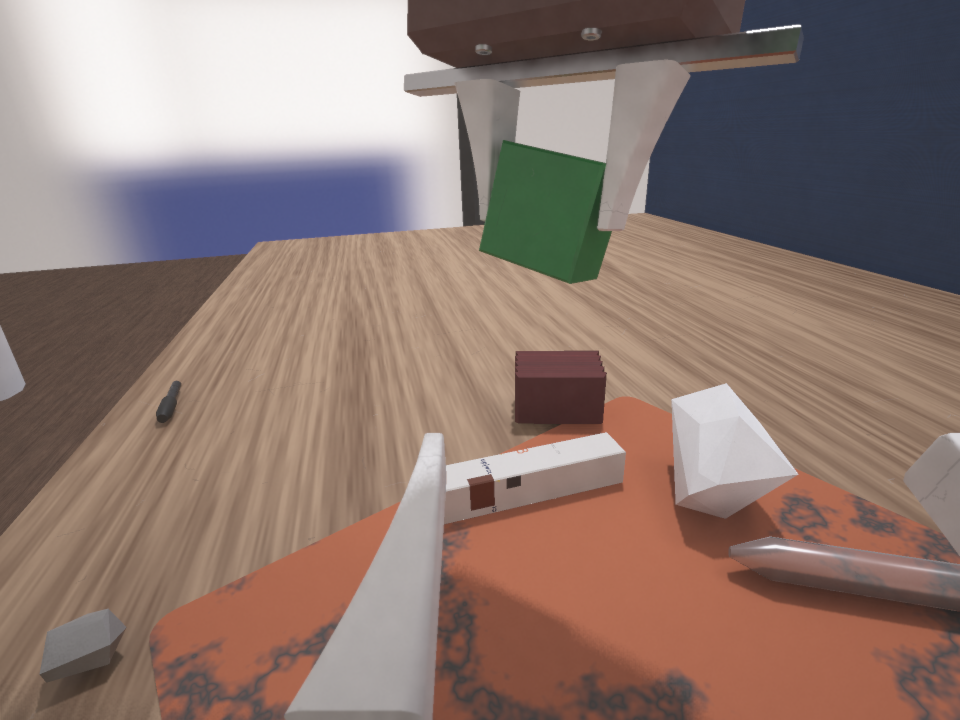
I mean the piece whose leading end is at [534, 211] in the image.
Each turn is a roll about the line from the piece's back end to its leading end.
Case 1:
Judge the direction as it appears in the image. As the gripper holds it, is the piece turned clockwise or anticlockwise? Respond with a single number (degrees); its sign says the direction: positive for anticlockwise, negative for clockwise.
-11

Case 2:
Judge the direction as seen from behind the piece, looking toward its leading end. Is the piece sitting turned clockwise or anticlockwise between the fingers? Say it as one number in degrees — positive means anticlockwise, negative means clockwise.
11

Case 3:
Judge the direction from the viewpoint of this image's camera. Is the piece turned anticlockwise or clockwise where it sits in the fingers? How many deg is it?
Clockwise, 11°

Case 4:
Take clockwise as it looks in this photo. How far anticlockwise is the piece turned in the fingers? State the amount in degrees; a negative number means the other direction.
-11
